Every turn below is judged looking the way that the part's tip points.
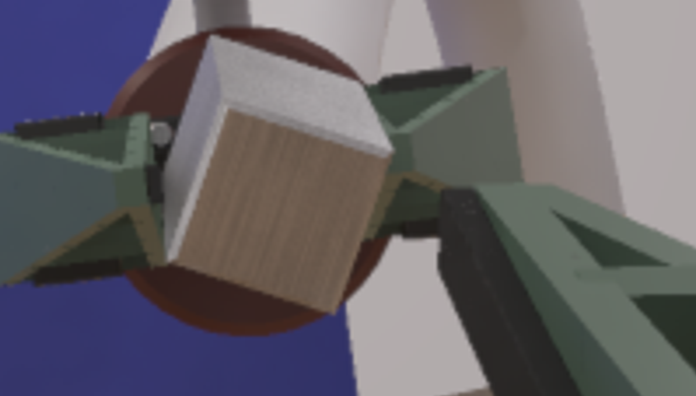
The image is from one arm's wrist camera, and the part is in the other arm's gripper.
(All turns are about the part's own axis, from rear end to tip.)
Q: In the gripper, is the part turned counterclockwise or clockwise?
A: Counterclockwise

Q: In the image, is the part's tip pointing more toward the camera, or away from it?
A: Toward

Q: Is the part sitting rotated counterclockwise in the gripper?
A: Yes
